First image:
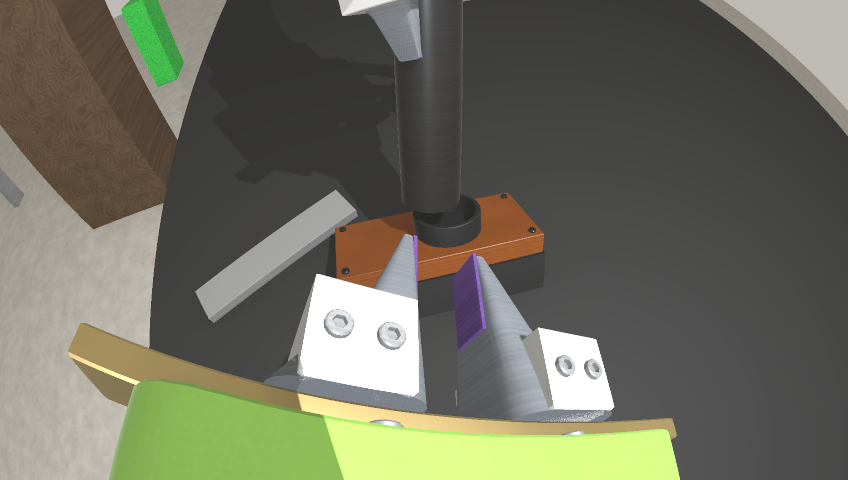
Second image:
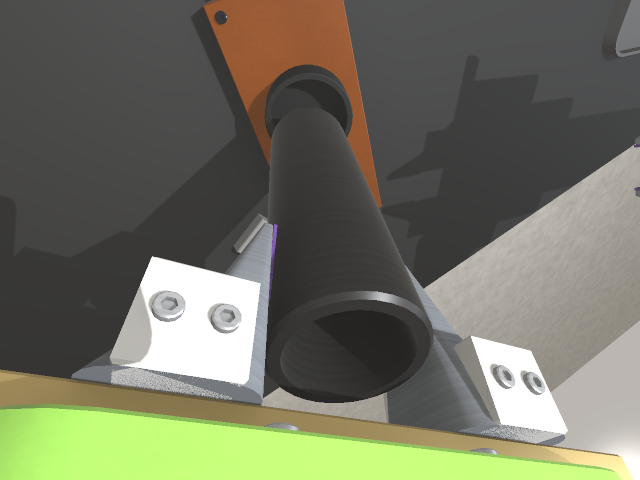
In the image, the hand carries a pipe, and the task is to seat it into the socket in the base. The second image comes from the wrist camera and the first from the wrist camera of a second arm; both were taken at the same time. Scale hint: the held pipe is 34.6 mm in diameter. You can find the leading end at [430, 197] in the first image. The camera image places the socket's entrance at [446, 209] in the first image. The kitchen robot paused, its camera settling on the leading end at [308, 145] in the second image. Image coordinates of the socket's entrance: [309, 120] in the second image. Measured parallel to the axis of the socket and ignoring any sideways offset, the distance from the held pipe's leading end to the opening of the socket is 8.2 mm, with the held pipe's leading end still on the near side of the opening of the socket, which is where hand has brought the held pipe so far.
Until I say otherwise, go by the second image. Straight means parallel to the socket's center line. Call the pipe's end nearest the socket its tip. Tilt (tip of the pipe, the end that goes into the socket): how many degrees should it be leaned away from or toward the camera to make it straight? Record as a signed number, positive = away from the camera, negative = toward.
-5°
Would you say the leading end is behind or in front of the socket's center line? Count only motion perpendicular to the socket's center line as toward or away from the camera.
Behind
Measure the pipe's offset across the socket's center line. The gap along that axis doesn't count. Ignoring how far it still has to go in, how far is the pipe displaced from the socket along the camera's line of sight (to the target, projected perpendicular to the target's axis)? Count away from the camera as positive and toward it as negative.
+9 mm
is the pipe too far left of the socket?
yes
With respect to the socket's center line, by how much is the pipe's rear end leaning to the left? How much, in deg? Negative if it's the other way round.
-1
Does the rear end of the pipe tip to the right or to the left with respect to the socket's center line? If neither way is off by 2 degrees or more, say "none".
none
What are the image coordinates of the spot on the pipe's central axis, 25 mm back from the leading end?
[312, 168]
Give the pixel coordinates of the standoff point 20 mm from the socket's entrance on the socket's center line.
[312, 138]
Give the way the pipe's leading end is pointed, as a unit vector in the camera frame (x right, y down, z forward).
[-0.10, -0.58, 0.81]
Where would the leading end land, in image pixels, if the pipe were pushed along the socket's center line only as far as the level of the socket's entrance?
[307, 138]
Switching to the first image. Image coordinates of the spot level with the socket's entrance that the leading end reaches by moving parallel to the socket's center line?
[432, 209]
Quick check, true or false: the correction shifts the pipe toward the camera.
True
